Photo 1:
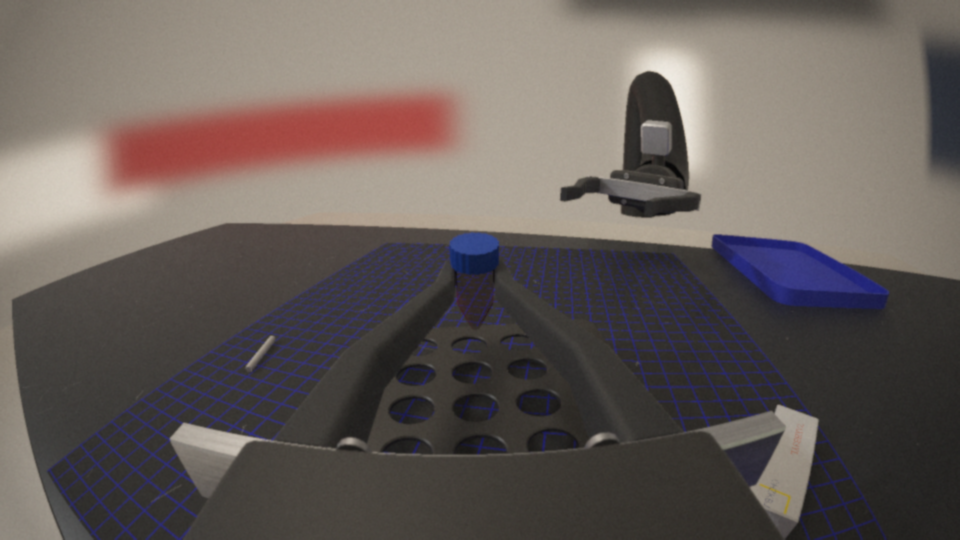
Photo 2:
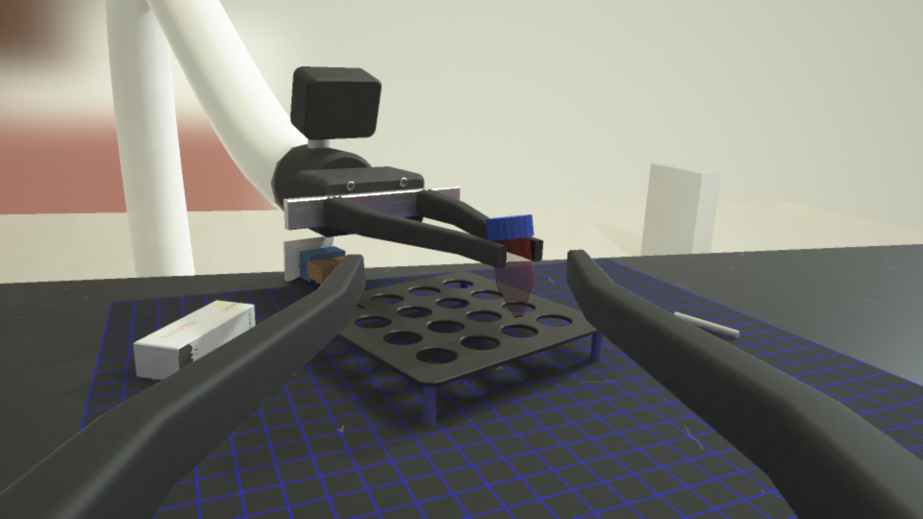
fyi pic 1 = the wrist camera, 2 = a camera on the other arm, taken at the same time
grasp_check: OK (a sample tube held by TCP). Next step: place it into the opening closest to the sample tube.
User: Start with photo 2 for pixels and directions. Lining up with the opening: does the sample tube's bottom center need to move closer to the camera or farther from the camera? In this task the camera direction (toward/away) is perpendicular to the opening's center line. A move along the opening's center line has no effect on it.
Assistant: Farther
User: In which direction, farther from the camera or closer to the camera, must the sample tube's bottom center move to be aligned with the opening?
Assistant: Farther
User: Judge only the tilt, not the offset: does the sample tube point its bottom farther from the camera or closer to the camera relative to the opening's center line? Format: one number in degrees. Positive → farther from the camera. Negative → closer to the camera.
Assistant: -9
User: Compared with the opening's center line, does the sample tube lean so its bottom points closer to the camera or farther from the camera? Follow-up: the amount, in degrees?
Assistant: 9° closer
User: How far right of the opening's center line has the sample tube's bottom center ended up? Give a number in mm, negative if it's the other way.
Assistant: -1
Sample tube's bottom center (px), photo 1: (475, 327)
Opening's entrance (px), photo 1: (469, 344)
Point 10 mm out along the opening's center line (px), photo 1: (468, 325)
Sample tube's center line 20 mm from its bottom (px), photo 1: (475, 291)
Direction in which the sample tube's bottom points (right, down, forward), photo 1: [0.01, 0.86, 0.50]
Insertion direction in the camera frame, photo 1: [0.03, 0.95, 0.31]
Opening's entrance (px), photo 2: (518, 330)
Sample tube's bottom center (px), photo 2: (518, 316)
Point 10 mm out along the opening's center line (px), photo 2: (520, 309)
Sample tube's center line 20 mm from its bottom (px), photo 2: (513, 271)
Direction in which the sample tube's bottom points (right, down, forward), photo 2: [0.10, 0.99, 0.10]
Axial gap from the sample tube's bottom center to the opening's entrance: 8 mm
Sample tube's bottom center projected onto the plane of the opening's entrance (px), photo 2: (517, 333)
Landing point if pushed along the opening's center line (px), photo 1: (476, 341)
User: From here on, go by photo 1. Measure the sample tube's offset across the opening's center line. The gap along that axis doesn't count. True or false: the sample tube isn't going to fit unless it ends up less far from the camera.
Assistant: True
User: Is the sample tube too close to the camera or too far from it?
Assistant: Too far
